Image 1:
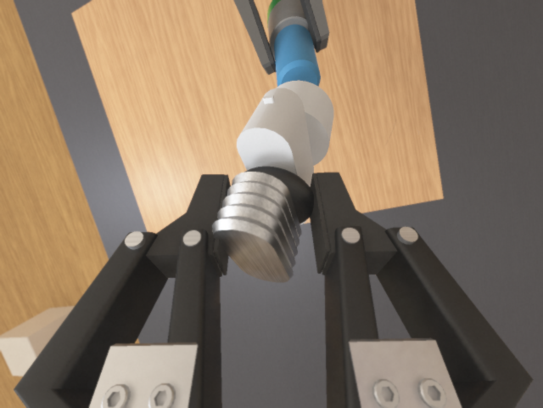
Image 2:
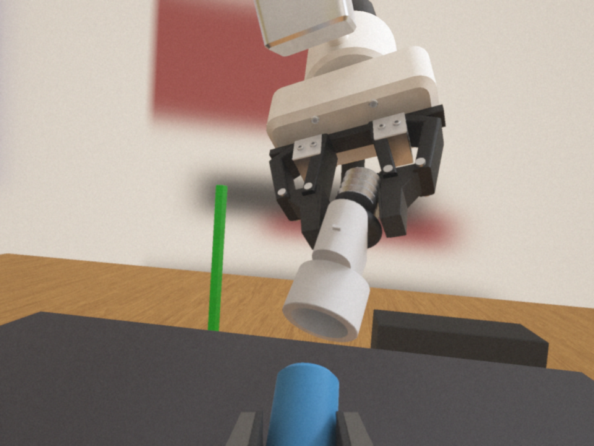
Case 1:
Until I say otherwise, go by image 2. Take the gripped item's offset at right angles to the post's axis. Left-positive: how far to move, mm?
2.3 mm
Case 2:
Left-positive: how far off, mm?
-2.3 mm
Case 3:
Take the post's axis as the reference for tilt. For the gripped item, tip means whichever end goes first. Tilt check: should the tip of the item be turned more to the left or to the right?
right
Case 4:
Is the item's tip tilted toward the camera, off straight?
No.
